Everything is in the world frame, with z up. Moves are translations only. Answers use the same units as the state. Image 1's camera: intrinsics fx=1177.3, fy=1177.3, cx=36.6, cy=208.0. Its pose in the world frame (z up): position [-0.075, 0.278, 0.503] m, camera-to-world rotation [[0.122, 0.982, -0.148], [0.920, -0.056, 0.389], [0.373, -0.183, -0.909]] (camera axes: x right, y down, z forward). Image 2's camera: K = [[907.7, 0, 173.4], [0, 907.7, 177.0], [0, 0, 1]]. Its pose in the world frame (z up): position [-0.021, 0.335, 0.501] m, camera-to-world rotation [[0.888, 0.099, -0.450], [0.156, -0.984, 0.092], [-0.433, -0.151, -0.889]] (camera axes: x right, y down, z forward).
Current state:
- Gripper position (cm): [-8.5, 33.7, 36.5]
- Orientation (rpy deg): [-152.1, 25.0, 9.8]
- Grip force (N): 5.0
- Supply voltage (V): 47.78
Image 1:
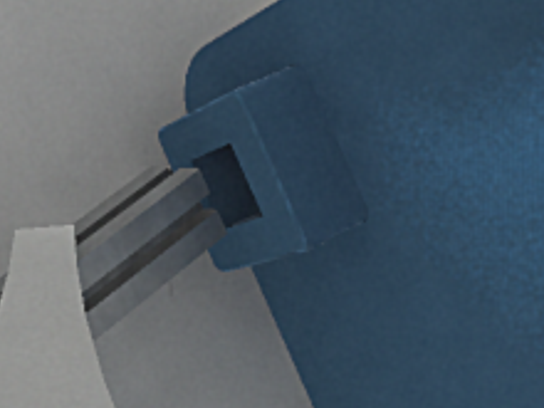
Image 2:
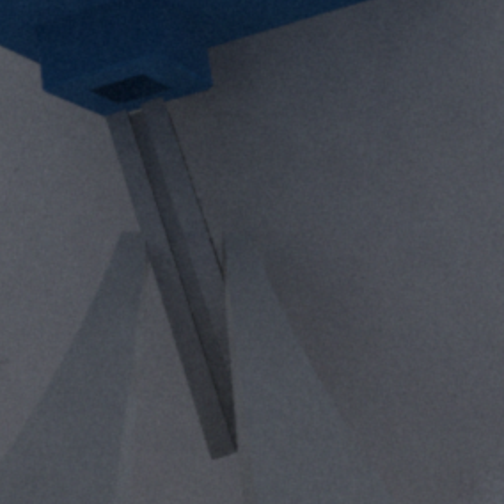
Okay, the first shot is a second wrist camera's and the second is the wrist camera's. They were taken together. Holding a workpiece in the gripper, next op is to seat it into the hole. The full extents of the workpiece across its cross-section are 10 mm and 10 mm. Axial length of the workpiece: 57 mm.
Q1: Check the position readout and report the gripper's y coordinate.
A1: 33.7
